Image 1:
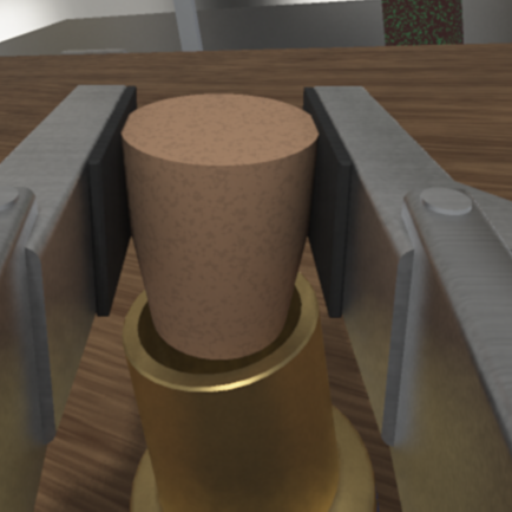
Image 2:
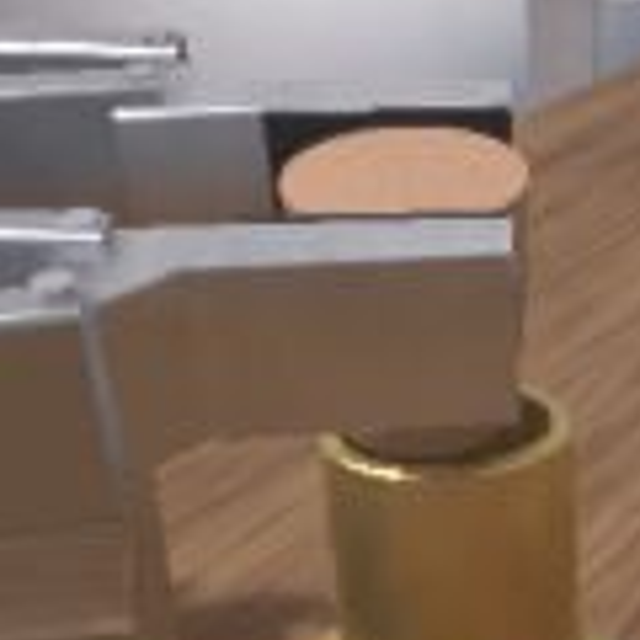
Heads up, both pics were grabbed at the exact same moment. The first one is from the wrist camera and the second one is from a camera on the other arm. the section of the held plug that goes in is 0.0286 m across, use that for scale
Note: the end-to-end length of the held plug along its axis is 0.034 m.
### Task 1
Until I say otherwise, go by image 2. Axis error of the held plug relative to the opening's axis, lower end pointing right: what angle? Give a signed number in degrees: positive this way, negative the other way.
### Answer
1
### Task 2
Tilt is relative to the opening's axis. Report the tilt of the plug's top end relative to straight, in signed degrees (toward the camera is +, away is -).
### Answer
+9°
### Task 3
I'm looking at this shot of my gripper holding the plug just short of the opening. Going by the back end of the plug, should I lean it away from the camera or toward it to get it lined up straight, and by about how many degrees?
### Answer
Away from the camera, 9°
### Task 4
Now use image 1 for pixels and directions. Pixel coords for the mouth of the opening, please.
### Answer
(219, 309)
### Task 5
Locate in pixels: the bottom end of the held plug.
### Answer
(219, 309)
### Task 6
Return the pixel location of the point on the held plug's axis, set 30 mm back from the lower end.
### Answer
(219, 145)
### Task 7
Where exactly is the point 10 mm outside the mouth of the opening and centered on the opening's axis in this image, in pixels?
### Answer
(209, 260)
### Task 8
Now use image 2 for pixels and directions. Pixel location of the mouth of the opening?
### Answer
(446, 423)
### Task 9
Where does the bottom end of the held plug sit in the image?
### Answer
(426, 411)
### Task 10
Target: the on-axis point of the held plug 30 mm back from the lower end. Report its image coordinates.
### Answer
(407, 203)
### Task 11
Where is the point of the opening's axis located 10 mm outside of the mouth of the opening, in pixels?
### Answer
(441, 353)
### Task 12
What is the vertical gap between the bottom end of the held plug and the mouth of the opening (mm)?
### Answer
2 mm
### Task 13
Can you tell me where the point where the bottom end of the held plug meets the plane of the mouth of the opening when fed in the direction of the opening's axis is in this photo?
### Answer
(427, 425)
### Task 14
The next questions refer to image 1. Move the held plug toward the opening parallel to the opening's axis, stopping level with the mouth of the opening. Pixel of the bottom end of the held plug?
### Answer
(220, 319)
